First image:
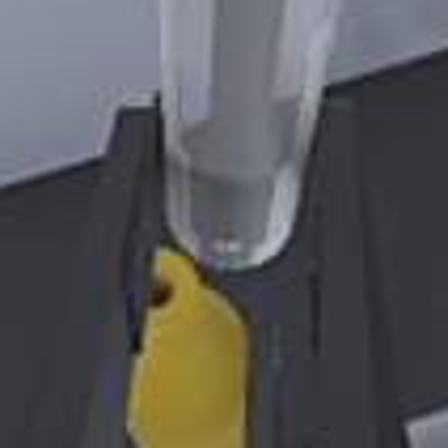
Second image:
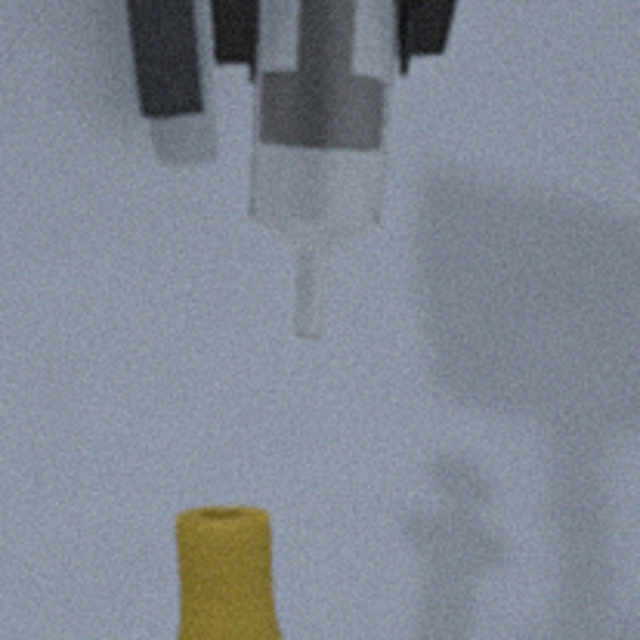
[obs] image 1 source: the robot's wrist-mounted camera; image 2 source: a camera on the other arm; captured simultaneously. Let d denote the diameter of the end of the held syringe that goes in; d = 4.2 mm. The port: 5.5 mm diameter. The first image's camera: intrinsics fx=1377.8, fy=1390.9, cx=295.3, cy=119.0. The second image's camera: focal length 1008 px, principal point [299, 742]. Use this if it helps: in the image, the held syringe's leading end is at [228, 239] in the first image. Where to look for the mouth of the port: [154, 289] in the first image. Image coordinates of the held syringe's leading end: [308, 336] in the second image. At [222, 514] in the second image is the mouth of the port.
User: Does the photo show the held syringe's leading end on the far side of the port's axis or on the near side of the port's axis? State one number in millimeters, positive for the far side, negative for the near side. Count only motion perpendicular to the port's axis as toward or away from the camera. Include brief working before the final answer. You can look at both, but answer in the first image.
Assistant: The first image: tip at [228, 239], port at [154, 289]
The second image: tip at [308, 336], port at [222, 514]
Let g be the gap along the axis, d the offset away from the first image's camera, and s the offset to the right in the first image
s ≈ 10.7 mm
In the first image it looks 3.0 mm out along the axis: 0.33 g + 0.94 d - 0.08 s = 3.0
In the second image it looks 19.7 mm out along the axis: 0.98 g + 0.2 d + 0.04 s = 19.7
Solving: g = 20.3 mm, d = -3.0 mm
Final answer: -3.0
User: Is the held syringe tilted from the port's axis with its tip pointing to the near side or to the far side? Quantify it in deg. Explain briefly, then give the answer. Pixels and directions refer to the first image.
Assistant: Tip at [228, 239]
50 mm back along its center line: [243, 69]
If it were straight, that would be at [199, 45]
The difference has a component of 31.5 px to the near side
At about 9.94 px/mm, that's 31.5 / 9.94 = 3.2 mm
Its back end leans asin(3.2 / 50) = 4° that way, so its tip points to the far side
Final answer: 4° to the far side
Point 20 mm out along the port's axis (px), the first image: [138, 238]
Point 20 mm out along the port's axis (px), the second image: [212, 341]
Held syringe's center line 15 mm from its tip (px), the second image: [317, 189]
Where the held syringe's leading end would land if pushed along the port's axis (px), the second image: [311, 511]
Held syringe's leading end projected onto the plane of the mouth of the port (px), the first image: [235, 291]
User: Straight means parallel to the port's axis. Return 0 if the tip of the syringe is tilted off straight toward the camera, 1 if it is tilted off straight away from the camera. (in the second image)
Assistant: 1
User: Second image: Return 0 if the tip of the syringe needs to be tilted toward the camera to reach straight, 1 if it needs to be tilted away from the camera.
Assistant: 0
